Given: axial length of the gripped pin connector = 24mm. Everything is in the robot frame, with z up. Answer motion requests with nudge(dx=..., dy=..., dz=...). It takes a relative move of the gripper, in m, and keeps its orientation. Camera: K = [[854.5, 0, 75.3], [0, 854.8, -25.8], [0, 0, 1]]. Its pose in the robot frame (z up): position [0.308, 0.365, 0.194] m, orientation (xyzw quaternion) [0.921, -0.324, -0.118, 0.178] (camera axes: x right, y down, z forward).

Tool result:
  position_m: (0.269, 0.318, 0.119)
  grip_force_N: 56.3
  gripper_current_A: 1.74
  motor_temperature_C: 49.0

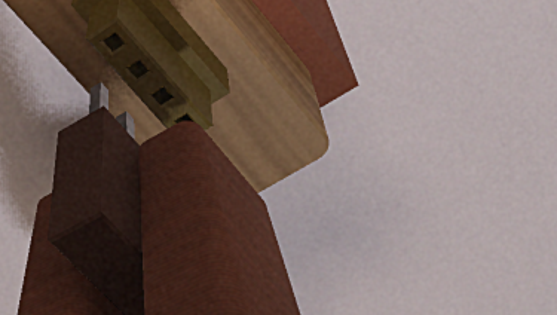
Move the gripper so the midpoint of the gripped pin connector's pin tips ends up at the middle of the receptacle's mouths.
nudge(dx=0.001, dy=-0.001, dz=-0.011)
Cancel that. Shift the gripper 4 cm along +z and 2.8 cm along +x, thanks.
nudge(dx=0.028, dy=0.000, dz=0.040)
